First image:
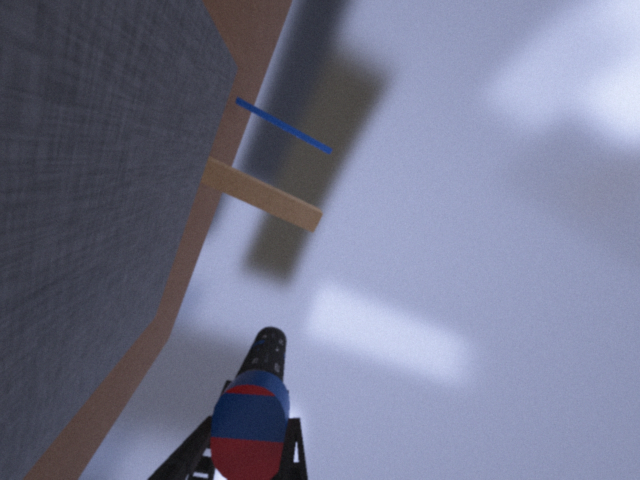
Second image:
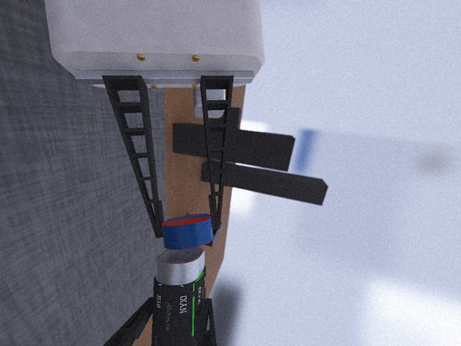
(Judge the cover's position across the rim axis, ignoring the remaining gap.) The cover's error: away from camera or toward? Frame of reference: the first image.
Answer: Toward the camera.
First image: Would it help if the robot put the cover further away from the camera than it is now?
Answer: Yes
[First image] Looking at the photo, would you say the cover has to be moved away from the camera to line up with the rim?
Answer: Yes
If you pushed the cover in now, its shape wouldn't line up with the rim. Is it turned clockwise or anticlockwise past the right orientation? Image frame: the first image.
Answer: It's turned anticlockwise past it.
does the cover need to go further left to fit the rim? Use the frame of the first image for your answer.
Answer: yes
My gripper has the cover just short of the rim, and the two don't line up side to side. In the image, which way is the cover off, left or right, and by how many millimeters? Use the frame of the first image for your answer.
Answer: Right, 4 mm
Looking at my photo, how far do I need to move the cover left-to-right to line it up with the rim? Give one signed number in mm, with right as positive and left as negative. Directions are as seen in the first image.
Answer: -4 mm
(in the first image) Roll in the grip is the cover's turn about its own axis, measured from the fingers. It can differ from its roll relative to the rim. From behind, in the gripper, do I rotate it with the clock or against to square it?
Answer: against
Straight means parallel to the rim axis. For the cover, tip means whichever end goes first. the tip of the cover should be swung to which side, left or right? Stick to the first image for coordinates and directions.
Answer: left
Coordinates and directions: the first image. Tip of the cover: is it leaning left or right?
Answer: Right.
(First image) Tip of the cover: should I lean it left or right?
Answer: Left.
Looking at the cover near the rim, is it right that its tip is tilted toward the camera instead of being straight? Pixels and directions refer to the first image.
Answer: Yes
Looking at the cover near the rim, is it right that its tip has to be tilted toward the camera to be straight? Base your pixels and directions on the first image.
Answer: No
